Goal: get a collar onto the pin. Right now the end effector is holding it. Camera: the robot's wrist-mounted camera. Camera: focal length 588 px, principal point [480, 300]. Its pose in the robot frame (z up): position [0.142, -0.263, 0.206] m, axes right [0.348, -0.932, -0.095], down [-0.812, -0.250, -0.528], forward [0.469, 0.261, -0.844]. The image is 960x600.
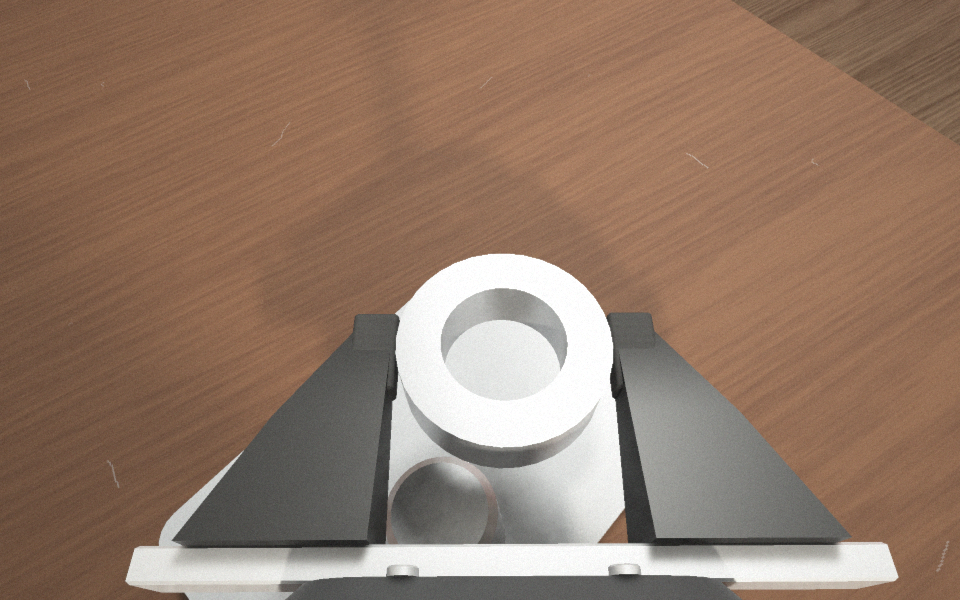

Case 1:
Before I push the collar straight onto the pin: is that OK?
No. Tilt the collar's upper end 5° left, pivoting on its leading end. Shift the collar 23.3 mm left and 22.1 mm toward the camera. Then guide it straight on.
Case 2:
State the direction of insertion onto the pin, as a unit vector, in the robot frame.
[0.00, 0.00, -1.00]
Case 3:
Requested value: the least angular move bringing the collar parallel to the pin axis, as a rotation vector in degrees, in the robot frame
[-5, -2, 0]
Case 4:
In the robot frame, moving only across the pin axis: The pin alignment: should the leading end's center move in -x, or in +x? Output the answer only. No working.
-x
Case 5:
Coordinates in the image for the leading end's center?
[502, 370]
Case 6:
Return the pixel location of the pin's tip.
[439, 511]
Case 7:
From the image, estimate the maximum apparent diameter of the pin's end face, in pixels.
104
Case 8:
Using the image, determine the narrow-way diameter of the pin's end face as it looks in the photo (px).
96
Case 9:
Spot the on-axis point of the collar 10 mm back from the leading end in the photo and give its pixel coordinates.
[503, 350]
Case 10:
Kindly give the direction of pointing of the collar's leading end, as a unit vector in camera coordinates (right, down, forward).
[0.00, 0.53, 0.85]
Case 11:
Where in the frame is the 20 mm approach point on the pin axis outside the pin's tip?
[423, 488]
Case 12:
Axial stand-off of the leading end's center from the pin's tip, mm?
11.9 mm
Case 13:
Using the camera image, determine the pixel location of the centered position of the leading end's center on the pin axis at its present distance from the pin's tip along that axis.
[430, 498]
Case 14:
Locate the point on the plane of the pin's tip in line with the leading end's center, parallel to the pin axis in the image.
[505, 390]
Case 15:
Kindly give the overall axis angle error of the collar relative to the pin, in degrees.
5
